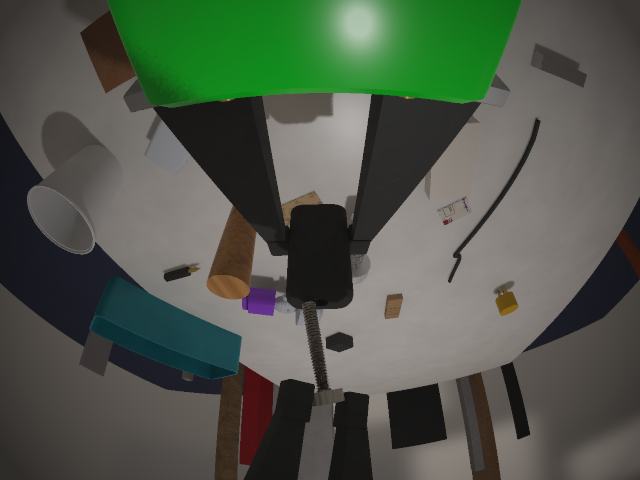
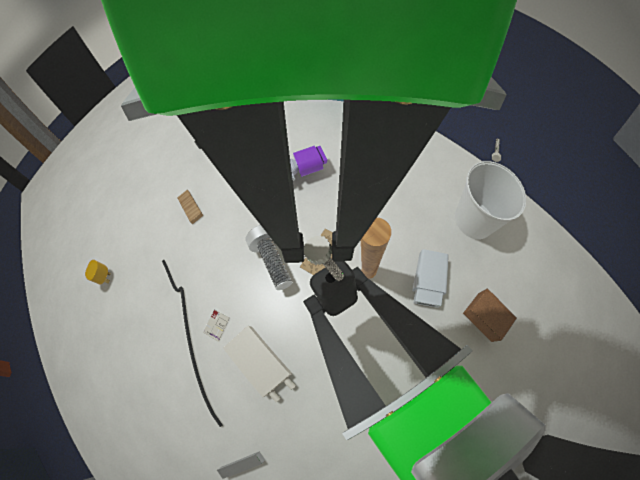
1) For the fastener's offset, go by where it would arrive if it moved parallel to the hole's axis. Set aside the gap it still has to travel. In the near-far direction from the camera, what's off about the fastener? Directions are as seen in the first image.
It's too near the camera.

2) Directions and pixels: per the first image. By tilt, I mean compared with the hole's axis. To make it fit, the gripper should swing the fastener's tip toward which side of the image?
Right

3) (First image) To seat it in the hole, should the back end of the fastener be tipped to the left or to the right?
left

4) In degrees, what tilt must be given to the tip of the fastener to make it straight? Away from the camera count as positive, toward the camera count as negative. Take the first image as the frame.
+5°

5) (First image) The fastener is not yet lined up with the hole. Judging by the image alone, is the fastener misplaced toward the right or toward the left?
Toward the left

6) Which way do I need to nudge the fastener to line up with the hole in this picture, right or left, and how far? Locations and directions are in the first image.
Right, 5.0 mm
